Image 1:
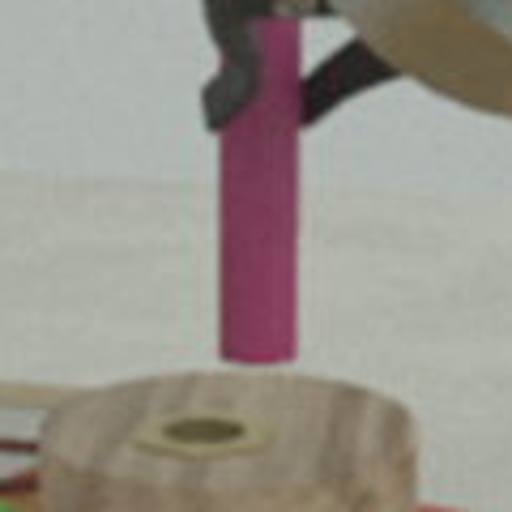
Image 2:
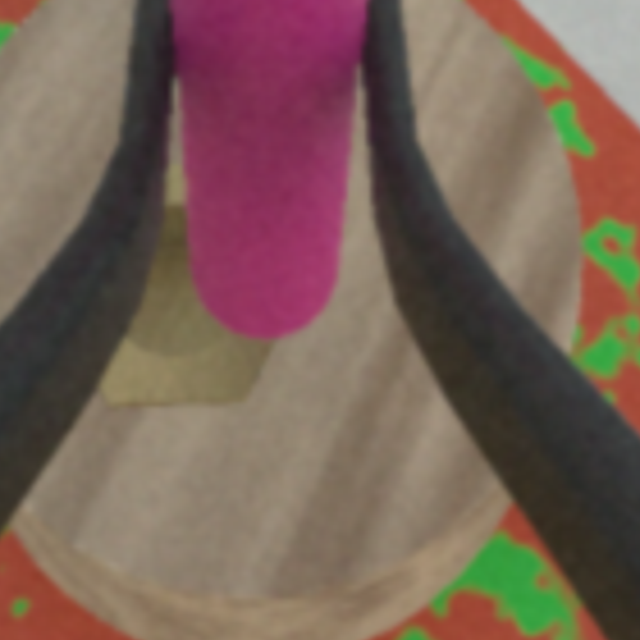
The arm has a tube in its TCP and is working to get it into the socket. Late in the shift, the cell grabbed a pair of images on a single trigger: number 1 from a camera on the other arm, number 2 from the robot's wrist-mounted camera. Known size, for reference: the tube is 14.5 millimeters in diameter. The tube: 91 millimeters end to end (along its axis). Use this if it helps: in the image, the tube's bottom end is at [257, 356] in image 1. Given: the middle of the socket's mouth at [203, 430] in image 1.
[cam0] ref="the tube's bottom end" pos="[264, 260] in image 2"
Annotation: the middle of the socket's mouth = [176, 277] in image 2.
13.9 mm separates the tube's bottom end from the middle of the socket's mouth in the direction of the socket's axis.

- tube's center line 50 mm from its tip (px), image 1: [260, 77]
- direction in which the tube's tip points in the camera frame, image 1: [-0.01, 0.98, 0.20]
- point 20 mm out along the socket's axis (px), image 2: [168, 200]
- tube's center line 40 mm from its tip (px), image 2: [267, 68]
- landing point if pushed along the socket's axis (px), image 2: [264, 310]
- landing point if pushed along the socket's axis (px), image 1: [257, 430]
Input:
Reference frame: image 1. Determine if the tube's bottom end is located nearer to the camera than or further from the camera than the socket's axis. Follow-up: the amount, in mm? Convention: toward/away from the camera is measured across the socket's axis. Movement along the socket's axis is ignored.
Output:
further, 0.2 mm
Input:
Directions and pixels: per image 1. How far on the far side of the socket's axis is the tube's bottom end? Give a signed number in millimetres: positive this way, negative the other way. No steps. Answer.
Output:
+0.2
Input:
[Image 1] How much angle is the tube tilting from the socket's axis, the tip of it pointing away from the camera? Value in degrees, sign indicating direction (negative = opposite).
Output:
0
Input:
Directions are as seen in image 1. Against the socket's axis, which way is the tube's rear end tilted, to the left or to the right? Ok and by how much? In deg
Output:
0°
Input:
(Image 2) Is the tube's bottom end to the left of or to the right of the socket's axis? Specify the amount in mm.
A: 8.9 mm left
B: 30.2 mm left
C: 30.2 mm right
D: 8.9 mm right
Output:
D
